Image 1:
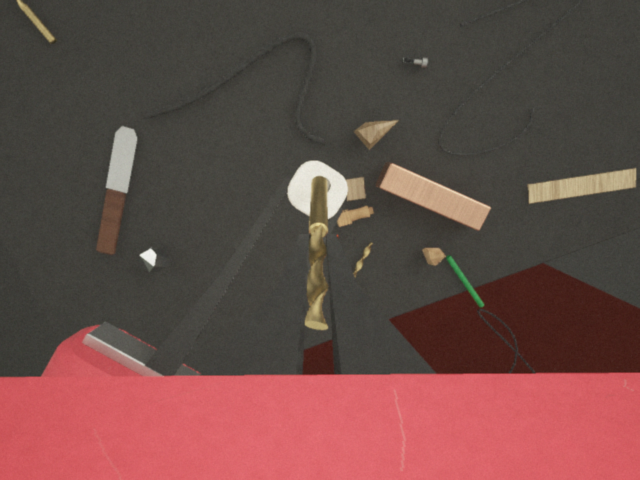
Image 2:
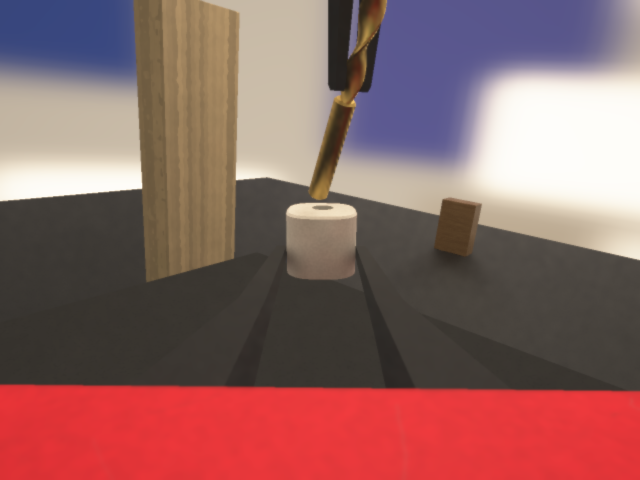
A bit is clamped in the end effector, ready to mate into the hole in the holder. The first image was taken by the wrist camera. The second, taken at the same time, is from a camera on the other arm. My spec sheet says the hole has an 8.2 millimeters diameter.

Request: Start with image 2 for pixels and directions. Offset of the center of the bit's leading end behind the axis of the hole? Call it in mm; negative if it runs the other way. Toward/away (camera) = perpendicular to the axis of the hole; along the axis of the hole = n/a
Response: 1.0
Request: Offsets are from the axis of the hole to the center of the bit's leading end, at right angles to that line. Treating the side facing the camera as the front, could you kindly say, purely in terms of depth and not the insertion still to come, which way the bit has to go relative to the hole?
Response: Toward the front
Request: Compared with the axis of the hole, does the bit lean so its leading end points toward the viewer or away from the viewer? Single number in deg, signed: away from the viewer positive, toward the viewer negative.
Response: 24
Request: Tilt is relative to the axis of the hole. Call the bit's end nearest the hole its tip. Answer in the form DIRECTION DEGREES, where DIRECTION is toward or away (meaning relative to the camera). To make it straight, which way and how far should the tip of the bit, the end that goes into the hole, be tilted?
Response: toward 24
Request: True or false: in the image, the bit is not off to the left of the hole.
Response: False
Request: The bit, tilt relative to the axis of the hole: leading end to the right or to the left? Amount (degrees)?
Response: left, 14°
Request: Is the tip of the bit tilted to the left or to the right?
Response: The tip is tilted to the left.
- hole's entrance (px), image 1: [321, 185]
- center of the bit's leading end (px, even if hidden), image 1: [319, 181]
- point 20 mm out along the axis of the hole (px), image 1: [322, 188]
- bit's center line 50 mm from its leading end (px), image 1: [317, 252]
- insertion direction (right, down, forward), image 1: [0.00, -0.19, 0.98]
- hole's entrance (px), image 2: [322, 207]
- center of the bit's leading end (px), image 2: [317, 195]
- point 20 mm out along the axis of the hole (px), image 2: [323, 153]
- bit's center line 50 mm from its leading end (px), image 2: [357, 59]
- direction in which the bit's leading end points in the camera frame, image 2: [-0.24, 0.72, 0.65]
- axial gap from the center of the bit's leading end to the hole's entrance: 4.5 mm
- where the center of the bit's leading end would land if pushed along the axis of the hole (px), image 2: [317, 207]
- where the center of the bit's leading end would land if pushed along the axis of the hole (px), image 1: [319, 181]
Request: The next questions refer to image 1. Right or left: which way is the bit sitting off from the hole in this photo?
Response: left
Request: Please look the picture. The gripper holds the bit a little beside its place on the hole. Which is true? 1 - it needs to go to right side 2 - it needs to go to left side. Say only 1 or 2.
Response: 1
